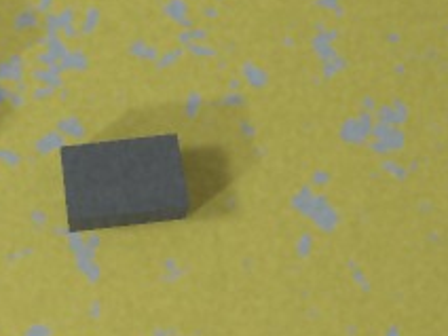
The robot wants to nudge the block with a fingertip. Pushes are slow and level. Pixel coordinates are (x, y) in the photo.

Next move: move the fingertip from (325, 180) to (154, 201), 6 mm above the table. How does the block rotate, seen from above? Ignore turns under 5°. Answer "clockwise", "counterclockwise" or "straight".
clockwise
